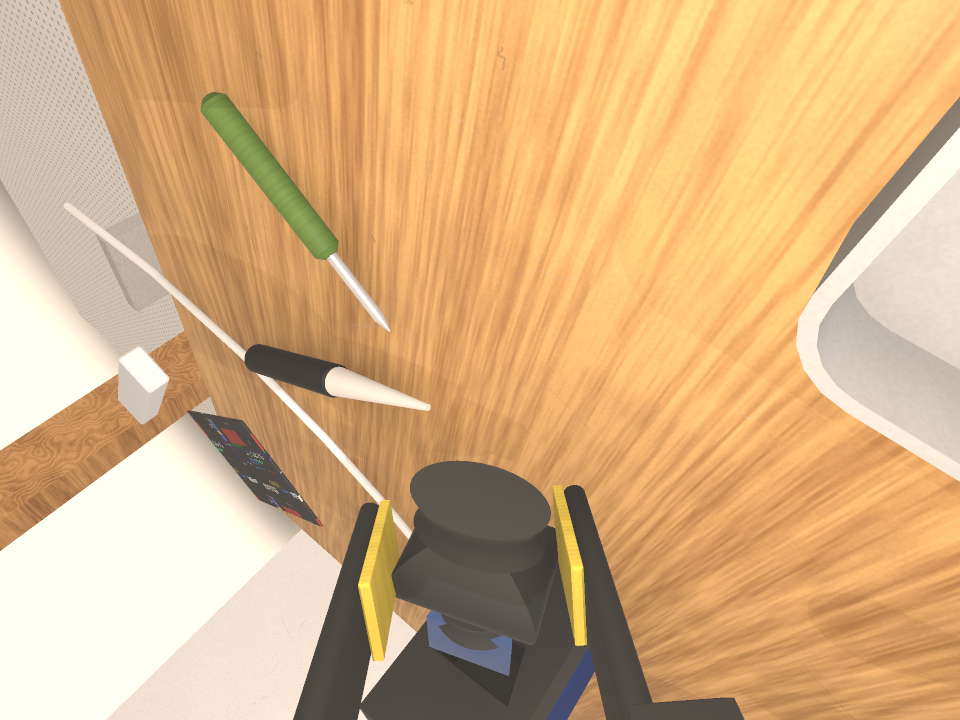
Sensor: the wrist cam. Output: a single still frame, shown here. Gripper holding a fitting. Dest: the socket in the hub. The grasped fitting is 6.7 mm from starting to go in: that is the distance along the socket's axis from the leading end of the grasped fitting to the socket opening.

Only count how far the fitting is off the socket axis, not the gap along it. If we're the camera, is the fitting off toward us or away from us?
away from us
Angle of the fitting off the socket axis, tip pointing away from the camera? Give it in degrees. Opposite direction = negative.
-0.9
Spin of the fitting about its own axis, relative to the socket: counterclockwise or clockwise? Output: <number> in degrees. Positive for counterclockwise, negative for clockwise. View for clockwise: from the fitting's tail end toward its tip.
+17.8
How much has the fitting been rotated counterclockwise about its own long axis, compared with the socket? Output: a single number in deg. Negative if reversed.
+17.8
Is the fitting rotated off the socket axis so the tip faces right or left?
Left
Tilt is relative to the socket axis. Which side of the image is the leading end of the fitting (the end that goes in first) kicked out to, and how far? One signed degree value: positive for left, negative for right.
6.1°
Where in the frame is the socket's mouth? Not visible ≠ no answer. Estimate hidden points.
(486, 652)
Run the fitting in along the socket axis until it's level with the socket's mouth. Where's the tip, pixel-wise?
(479, 647)
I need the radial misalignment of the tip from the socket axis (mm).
2.8 mm
